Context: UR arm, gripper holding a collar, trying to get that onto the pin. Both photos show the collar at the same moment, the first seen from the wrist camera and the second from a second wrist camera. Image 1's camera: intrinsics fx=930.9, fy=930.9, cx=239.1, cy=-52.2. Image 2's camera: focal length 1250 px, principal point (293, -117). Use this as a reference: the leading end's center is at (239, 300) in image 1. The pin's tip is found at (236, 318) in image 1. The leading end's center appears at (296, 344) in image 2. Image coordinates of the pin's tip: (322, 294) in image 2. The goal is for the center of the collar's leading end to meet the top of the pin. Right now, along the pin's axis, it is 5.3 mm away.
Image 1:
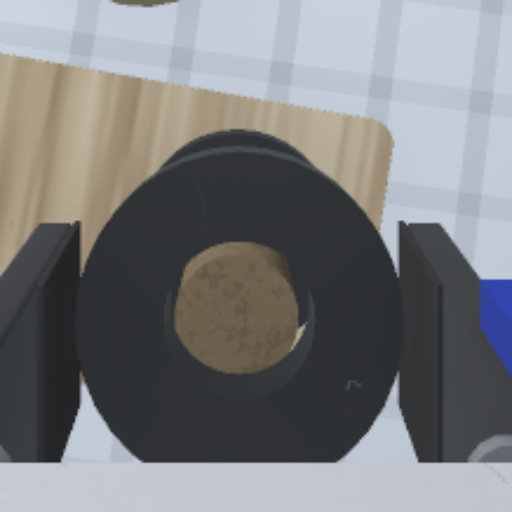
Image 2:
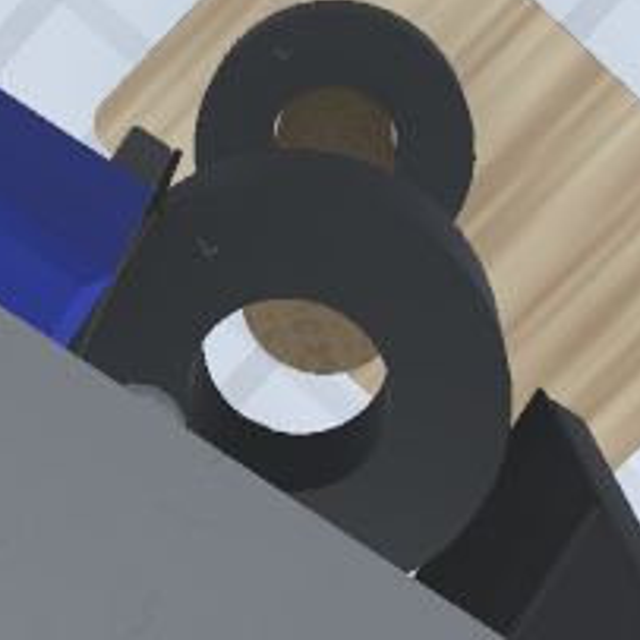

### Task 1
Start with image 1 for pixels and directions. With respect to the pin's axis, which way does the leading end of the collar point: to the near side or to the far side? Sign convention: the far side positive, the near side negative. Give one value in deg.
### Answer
2
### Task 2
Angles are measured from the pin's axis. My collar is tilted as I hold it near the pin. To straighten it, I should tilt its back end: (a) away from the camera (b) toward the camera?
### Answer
a
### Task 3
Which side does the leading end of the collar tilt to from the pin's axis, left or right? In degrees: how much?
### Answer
0°
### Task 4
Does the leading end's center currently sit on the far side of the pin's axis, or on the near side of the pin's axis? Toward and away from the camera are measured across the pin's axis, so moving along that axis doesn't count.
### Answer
near side
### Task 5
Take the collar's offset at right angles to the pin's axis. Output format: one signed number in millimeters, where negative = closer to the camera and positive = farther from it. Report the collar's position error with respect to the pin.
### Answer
-4
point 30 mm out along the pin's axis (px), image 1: (235, 402)
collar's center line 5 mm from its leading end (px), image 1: (239, 310)
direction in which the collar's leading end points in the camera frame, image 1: [0.00, 0.13, 0.99]
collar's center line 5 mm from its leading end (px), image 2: (292, 370)
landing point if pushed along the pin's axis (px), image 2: (299, 321)
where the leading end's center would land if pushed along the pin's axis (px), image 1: (239, 289)
